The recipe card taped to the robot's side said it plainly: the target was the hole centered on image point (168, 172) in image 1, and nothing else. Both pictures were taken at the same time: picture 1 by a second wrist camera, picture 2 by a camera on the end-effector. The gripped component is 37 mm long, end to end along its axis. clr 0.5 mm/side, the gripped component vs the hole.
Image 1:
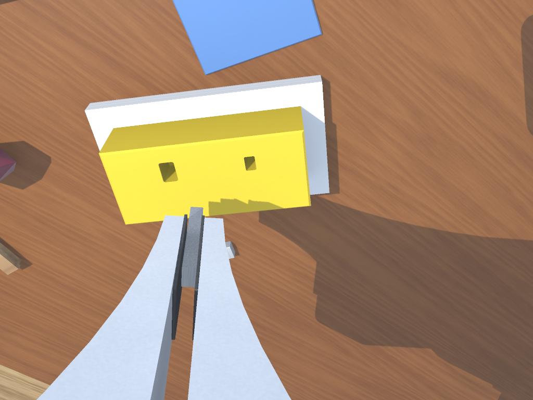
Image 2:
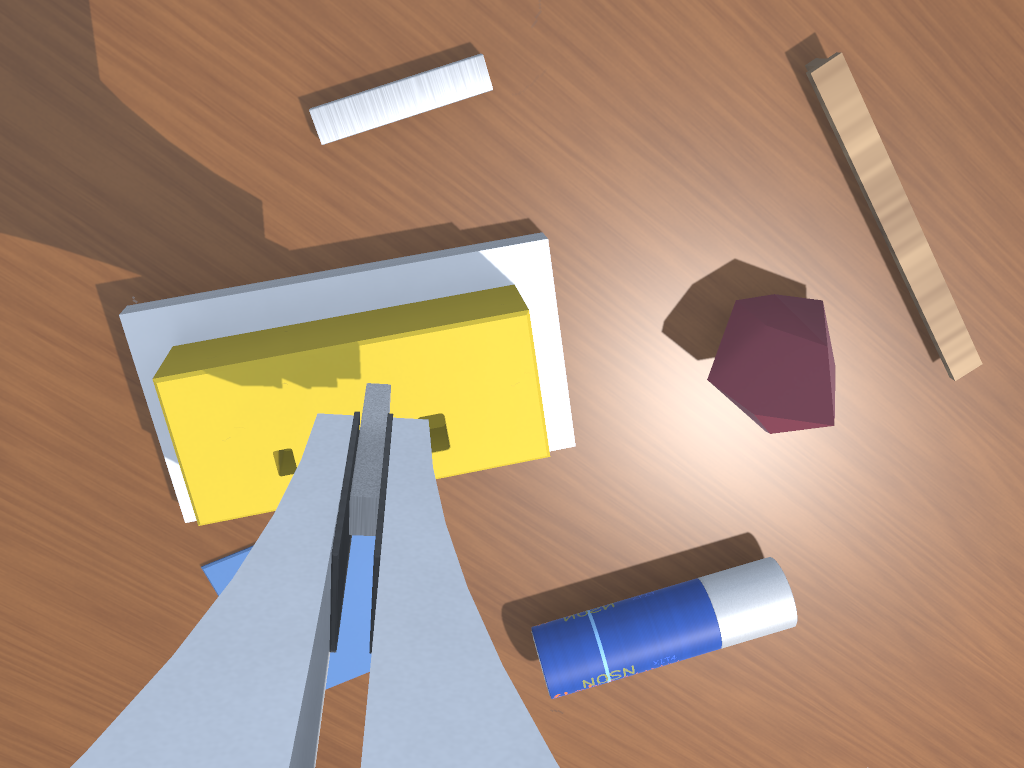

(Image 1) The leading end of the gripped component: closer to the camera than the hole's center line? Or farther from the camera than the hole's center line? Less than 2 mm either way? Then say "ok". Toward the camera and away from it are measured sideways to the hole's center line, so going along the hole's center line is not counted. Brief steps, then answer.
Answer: Image 1: leading end at (196, 215), hole at (168, 172)
Image 2: leading end at (378, 400), hole at (433, 433)
Let g be the gap along the axis, d the offset away from image 1's camera, and s the offset to the right in image 1
s ≈ 13.7 mm
In image 1 it looks 11.9 mm out along the axis: 0.56 g + 0.83 d - 0.06 s = 11.9
In image 2 it looks -7.8 mm out along the axis: 0.41 g - 0.84 d - 0.36 s = -7.8
Solving: g = 10.2 mm, d = 8.4 mm
Answer: Farther
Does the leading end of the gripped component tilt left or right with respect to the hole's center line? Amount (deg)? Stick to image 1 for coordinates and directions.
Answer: Left, 2 deg
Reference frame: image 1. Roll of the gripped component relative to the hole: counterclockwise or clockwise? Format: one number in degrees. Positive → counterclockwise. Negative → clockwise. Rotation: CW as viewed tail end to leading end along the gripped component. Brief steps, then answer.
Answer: Across its leading end, its midline runs from (190, 215) to (202, 216)
Matched to the hole, that would run from (190, 216) to (202, 214)
So it's rolled about 14° clockwise
Answer: -14
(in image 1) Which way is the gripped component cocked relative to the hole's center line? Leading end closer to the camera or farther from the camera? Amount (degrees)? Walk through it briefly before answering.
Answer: If it were straight, the gripped component would be seen about 38° from end-on
It's seen about 30° from end-on
Its tail end leans 38 - 30 = 8° closer to the camera, so its leading end points farther from the camera
Answer: Farther, 8 deg
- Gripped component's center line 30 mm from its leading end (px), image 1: (190, 264)
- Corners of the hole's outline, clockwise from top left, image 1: (158, 163), (173, 162), (178, 181), (163, 182)
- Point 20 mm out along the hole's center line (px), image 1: (158, 204)
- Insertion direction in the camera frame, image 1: [0.00, -0.58, 0.82]
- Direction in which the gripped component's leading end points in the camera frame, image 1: [-0.07, -0.47, 0.88]
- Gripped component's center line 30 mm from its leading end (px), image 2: (367, 491)
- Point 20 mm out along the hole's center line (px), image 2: (440, 477)
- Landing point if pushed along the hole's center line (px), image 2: (377, 381)
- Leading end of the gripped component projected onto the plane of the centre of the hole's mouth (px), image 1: (199, 199)
